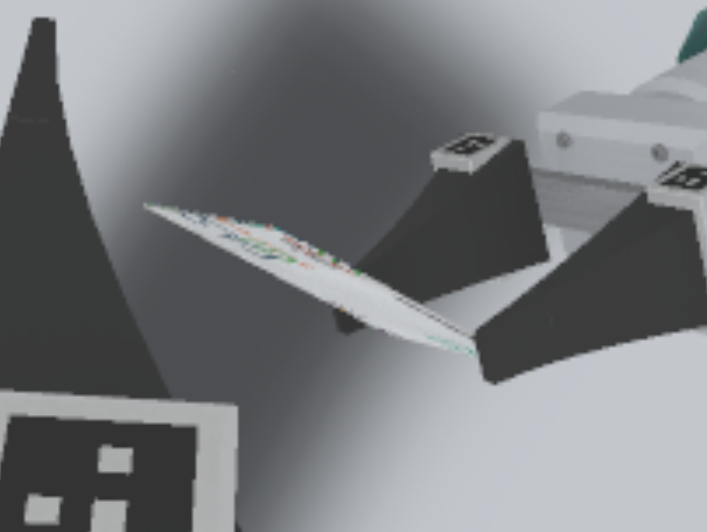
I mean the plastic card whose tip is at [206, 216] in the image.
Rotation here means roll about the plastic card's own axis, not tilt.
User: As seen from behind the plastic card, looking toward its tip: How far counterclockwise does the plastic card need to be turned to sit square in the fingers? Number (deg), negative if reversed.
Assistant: 2
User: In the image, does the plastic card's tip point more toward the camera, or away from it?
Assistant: toward
